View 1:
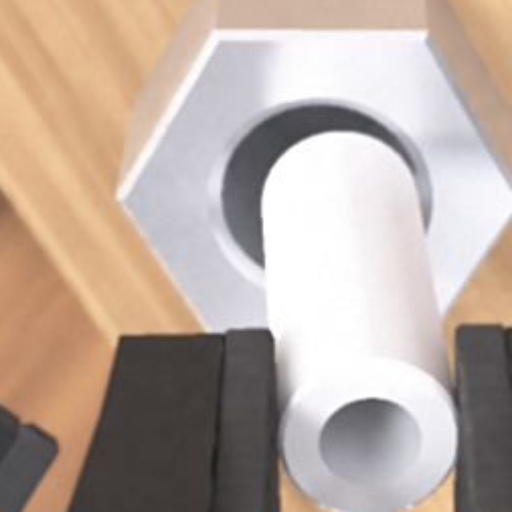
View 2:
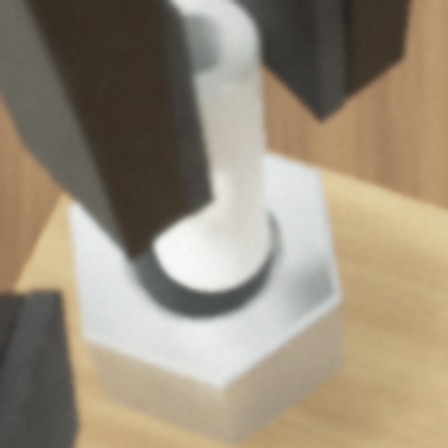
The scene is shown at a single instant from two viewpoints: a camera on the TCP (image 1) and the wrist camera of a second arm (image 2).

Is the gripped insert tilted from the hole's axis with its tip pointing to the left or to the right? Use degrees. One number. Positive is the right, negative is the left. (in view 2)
-2
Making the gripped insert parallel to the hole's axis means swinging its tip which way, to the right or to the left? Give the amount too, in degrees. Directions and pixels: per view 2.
right, 2°
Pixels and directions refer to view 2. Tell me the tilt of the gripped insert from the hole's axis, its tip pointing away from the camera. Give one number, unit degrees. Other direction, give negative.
-1
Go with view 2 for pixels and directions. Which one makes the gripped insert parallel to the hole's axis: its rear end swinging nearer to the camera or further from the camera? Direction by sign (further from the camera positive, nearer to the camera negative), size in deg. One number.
-1
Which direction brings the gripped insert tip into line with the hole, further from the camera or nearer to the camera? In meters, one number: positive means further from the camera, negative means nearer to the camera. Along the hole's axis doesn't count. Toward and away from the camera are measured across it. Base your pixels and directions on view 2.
-0.001
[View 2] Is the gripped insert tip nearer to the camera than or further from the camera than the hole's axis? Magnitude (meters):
further, 0.001 m
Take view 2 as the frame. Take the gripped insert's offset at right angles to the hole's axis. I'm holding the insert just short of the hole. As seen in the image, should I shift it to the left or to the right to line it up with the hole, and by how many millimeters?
To the left, 1 mm
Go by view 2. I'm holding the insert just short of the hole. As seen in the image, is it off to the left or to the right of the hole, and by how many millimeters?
To the right, 1 mm
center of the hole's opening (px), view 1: (320, 201)
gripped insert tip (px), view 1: (340, 203)
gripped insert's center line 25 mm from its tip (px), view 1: (368, 425)
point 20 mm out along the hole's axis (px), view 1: (320, 372)
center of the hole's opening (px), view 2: (202, 250)
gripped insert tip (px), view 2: (213, 239)
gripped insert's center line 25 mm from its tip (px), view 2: (193, 57)
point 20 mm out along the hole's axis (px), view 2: (174, 119)
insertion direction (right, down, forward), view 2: [0.00, 0.37, 0.93]
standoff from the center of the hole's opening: 0.000 m
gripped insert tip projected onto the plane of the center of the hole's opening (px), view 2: (213, 241)
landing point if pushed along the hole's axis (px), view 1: (340, 201)
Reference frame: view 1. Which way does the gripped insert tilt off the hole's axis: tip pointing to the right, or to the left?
left
